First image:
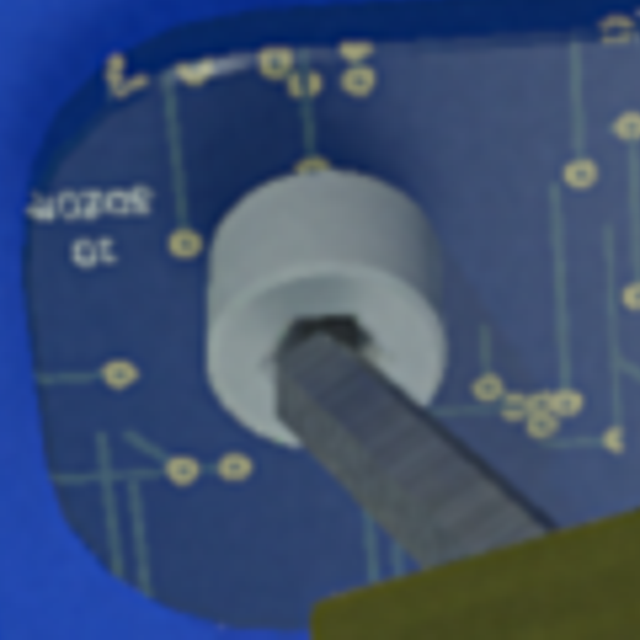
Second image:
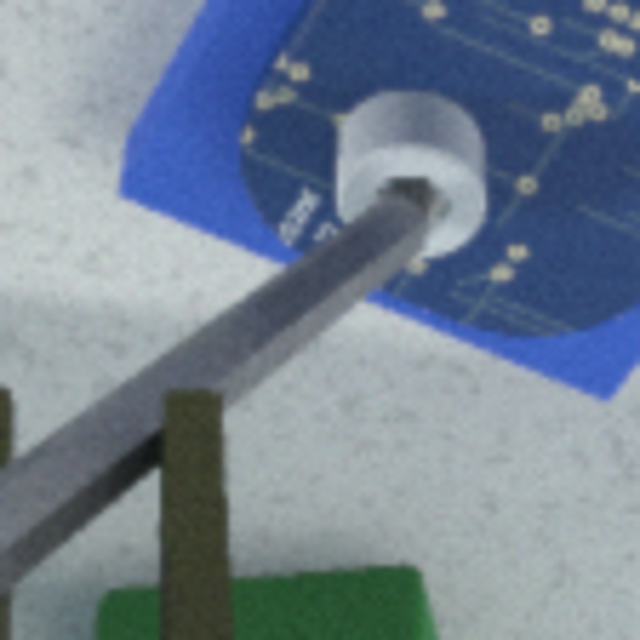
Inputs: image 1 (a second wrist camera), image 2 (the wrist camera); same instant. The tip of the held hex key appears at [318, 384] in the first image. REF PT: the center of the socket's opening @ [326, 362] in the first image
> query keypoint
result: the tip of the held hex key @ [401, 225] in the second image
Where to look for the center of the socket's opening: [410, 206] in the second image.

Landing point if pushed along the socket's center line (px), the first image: [317, 352]
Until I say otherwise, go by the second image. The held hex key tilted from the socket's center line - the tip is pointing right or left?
Right
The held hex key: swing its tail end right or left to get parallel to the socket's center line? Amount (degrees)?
Right, 17 deg
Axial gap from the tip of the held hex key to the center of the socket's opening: 2.1 mm
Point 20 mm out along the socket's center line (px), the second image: [413, 412]
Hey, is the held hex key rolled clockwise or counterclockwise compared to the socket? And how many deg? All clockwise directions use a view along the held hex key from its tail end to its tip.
Counterclockwise, 23 deg
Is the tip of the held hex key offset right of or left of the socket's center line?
Left
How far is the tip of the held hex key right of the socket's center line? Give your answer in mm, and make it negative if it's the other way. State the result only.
-0.7
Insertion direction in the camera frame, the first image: [-0.05, -0.44, 0.90]
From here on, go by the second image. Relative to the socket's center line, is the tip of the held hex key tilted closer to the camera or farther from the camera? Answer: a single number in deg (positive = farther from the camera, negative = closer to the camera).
+27
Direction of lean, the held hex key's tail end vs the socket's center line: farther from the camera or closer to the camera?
Closer
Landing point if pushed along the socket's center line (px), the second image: [401, 206]
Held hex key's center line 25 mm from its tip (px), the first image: [461, 519]
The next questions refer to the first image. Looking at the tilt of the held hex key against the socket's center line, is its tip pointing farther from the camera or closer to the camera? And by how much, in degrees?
Farther, 29 deg
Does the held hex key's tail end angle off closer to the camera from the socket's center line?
Yes
